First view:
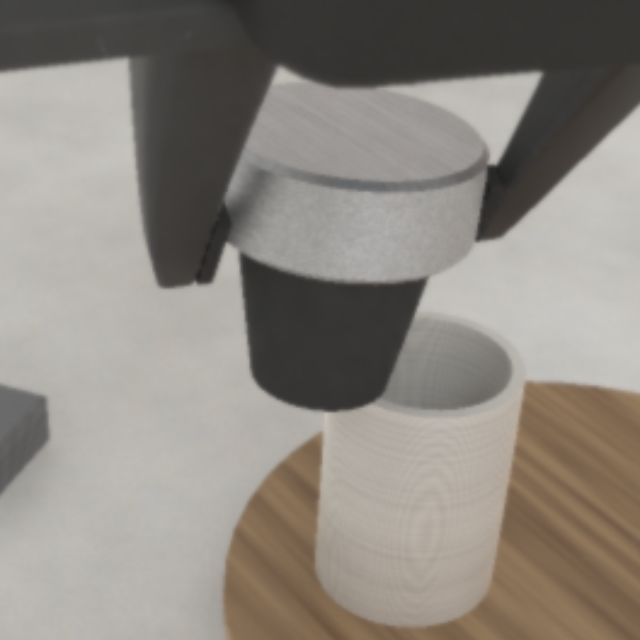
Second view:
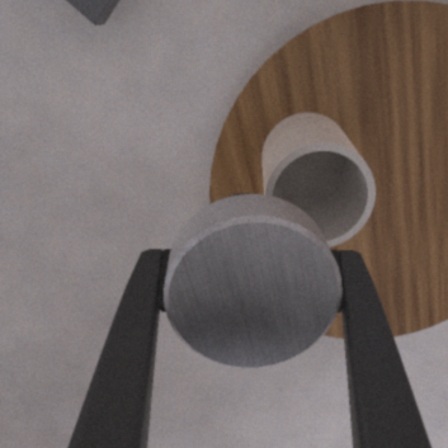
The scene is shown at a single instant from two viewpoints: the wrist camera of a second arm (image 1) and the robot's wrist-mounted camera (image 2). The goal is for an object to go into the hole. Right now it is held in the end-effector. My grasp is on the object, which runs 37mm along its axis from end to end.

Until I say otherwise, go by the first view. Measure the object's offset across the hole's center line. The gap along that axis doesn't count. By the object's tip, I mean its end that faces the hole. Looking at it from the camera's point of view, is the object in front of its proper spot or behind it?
front

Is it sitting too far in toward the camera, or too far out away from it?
Too far in toward the camera

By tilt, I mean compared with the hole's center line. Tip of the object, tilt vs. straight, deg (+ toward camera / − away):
2°

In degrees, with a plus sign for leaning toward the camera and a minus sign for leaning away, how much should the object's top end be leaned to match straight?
+2°

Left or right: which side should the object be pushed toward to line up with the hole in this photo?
right

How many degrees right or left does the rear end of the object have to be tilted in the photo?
4° left.

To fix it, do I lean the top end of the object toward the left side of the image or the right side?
Left side
